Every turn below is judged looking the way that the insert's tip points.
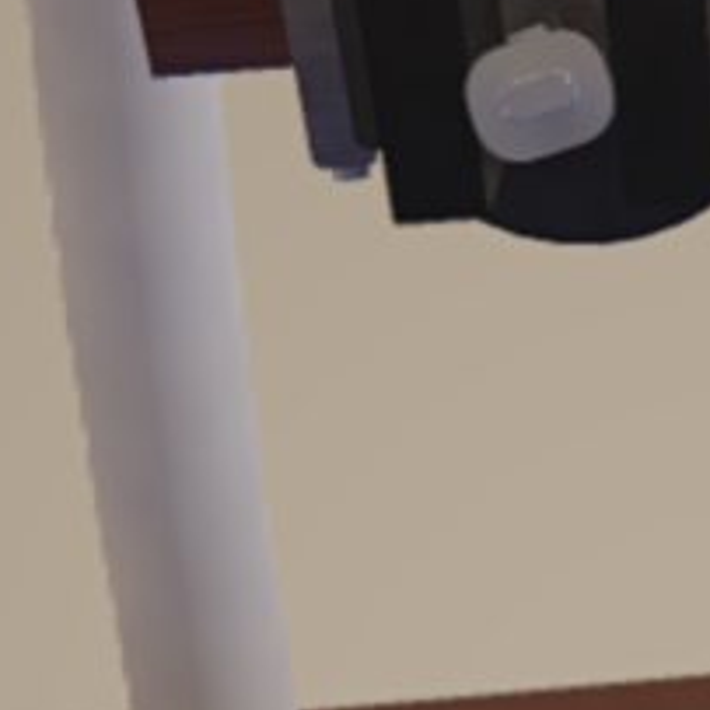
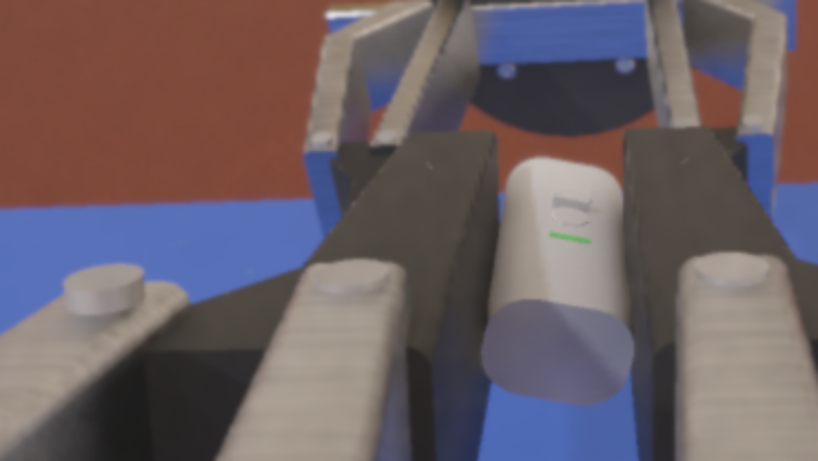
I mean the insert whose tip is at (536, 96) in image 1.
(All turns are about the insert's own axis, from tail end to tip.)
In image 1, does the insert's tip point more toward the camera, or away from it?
toward

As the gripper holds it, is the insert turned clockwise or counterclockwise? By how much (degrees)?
clockwise, 13 degrees
